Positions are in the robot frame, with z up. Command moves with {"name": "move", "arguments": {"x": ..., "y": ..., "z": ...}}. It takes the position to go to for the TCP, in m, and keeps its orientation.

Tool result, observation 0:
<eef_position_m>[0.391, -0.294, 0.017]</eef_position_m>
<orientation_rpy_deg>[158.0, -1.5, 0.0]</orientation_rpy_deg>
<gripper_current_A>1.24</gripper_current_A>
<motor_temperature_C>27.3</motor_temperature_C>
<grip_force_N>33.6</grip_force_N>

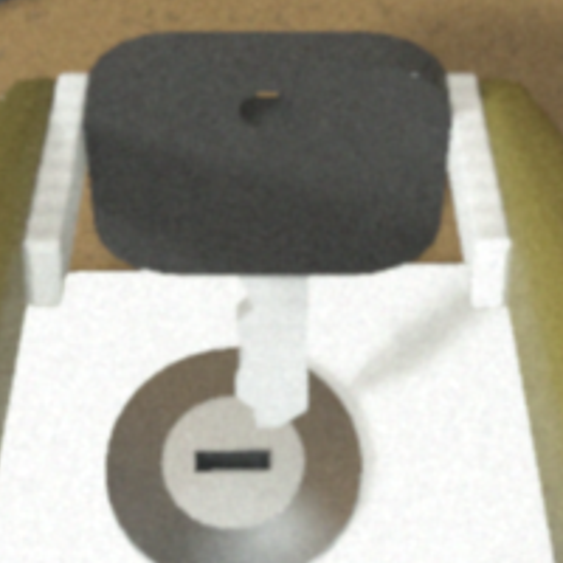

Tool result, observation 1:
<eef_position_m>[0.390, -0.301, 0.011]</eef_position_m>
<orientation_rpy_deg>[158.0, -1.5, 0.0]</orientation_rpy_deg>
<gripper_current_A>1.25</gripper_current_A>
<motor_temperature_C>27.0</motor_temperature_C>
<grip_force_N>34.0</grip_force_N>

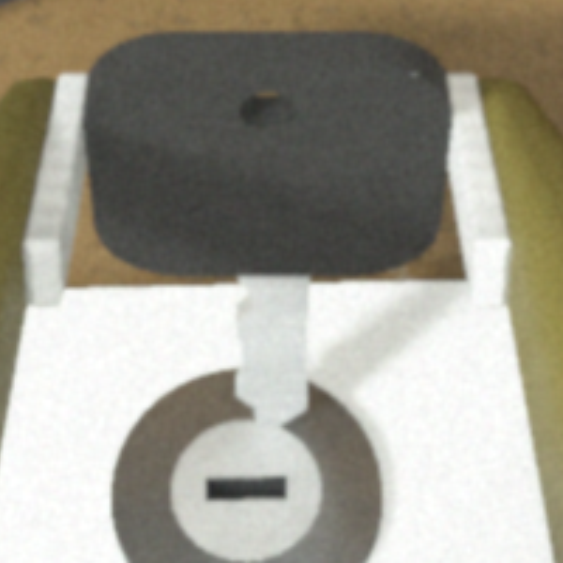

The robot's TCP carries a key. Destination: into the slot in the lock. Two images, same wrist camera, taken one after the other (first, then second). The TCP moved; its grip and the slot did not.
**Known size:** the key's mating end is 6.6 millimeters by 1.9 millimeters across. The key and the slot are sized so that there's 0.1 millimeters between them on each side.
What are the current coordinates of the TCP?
[0.390, -0.301, 0.011]
